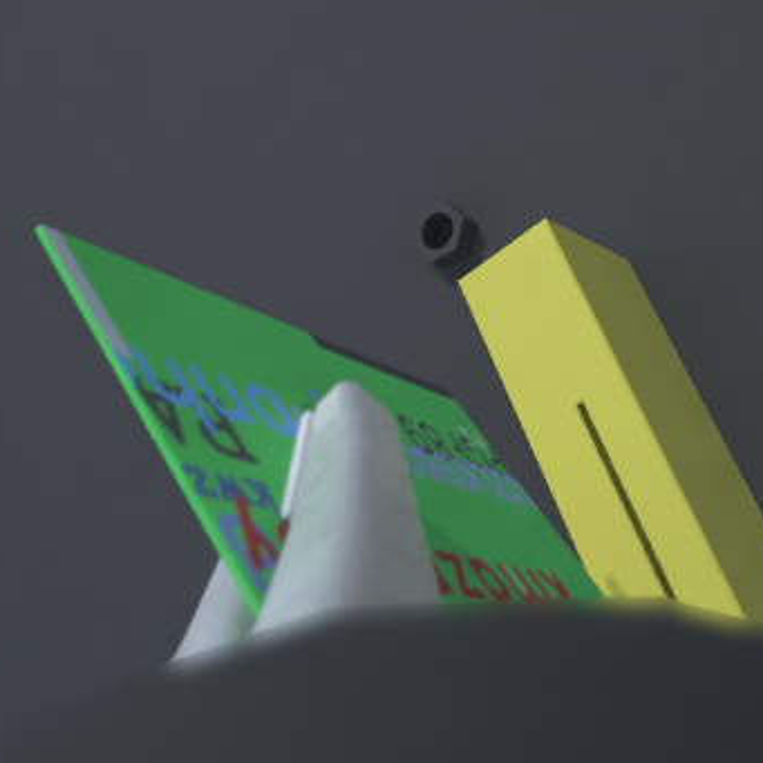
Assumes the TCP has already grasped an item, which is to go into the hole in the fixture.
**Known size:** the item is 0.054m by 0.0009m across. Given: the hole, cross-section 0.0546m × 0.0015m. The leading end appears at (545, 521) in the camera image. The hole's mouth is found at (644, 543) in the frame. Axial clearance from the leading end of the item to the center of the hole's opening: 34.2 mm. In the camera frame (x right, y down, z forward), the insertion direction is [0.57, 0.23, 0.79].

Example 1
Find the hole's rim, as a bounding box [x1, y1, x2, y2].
[577, 405, 721, 698]
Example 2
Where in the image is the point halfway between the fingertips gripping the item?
(326, 442)
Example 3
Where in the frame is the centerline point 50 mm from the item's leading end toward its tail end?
(361, 473)
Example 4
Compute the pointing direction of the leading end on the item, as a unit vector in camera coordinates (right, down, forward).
[0.49, 0.28, 0.82]
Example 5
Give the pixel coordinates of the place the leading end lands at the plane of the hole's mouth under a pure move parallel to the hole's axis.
(646, 534)
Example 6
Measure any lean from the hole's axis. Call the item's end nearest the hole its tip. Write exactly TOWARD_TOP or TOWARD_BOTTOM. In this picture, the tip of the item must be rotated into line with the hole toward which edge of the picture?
TOWARD_TOP
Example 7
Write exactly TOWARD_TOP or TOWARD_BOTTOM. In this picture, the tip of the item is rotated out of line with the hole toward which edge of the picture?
TOWARD_BOTTOM
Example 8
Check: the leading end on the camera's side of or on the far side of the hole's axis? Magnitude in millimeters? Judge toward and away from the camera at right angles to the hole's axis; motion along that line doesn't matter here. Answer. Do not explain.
camera's side, 0.1 mm
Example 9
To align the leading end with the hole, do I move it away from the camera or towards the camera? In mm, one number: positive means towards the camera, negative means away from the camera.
-0.1
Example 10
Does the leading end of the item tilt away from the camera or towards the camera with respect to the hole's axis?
away
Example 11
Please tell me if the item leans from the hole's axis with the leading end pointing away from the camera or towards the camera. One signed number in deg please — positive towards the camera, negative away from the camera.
-5
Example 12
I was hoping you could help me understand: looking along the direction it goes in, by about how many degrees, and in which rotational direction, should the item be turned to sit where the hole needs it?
14° clockwise
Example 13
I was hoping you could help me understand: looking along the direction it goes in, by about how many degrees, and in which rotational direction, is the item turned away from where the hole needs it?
14° counterclockwise
